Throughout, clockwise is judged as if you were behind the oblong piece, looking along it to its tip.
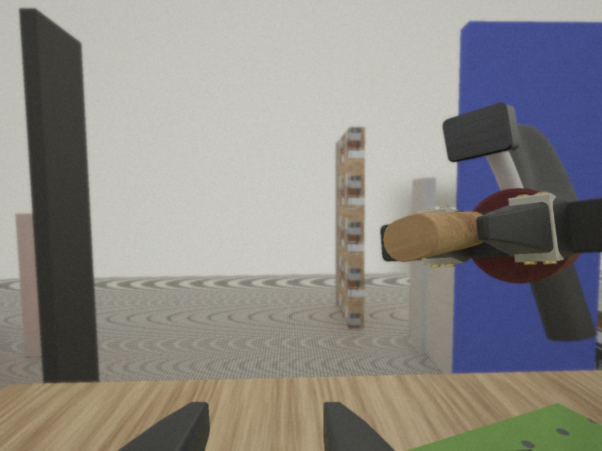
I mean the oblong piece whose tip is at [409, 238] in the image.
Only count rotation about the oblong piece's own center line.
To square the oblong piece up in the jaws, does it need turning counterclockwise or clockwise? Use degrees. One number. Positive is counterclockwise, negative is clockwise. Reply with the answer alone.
13

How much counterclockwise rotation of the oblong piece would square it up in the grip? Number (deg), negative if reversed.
13
